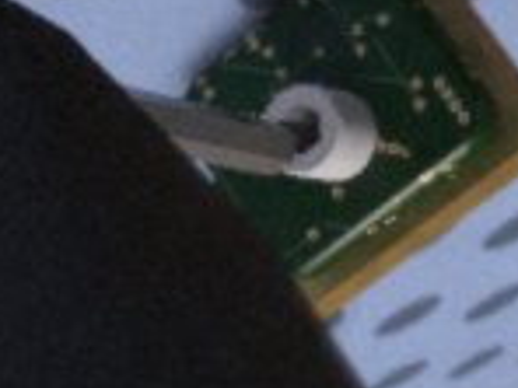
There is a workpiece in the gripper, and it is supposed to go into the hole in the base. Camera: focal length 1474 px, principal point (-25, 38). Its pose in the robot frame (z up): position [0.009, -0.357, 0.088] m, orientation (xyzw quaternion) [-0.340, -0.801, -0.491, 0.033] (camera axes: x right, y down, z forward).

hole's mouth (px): (299, 129)
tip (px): (276, 149)
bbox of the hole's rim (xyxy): [278, 103, 321, 154]
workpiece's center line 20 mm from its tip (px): (171, 126)
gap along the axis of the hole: 9.1 mm
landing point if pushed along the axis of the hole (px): (317, 156)
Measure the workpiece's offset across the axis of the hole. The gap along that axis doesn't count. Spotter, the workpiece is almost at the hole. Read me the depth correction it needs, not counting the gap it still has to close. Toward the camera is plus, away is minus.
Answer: -3.0 mm
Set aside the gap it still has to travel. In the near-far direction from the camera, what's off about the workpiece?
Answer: It's too near the camera.
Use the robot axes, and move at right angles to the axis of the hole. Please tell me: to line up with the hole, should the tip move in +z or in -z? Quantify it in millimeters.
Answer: -z, 4.1 mm
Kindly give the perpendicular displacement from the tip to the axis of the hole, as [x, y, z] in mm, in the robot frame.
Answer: [0.1, 0.0, -4.1]
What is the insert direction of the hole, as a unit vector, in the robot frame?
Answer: [-0.24, 0.97, 0.00]
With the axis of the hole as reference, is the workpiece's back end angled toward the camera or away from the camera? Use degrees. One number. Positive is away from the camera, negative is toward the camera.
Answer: 1
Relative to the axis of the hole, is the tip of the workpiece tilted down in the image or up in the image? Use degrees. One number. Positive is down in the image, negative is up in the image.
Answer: 2
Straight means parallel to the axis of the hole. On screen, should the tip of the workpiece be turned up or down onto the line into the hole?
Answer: up
